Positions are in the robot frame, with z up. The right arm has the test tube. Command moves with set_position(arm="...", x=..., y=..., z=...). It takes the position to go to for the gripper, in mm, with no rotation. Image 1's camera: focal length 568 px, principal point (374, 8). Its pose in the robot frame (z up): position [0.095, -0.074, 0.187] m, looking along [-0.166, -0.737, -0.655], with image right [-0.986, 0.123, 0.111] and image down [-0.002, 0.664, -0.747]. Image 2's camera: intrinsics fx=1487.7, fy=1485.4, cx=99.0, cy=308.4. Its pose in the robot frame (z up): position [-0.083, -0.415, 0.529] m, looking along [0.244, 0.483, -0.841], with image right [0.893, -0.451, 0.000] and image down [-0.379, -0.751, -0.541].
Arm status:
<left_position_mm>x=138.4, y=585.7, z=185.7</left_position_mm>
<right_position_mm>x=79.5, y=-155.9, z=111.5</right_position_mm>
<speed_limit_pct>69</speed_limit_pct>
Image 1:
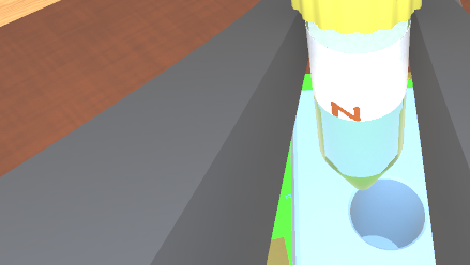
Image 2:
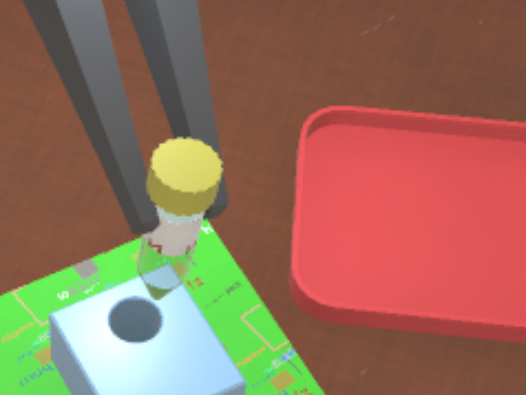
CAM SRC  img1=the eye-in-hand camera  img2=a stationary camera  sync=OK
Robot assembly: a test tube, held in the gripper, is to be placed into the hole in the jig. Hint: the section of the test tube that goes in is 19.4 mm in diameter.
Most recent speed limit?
69%

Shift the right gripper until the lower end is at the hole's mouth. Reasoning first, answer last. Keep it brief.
Now at x=79.5, y=-155.9, z=111.5
Move by x=-8.1, y=1.1, z=-13.1
x: 79.5 - 8.1 = 71.4
y: -155.9 + 1.1 = -154.8
z: 111.5 - 13.1 = 98.4
Answer: set_position(arm="right", x=71.4, y=-154.8, z=98.4)
